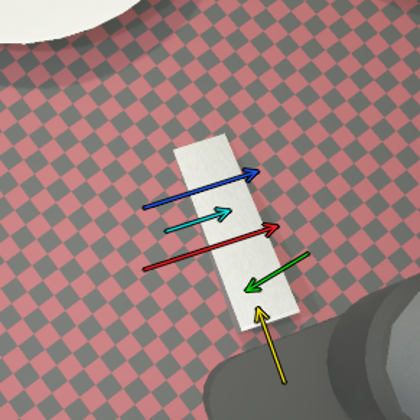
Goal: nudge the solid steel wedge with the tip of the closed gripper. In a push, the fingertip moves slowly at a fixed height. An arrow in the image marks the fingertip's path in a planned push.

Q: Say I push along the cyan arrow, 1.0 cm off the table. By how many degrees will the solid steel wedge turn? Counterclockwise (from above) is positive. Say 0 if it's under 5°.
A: -22
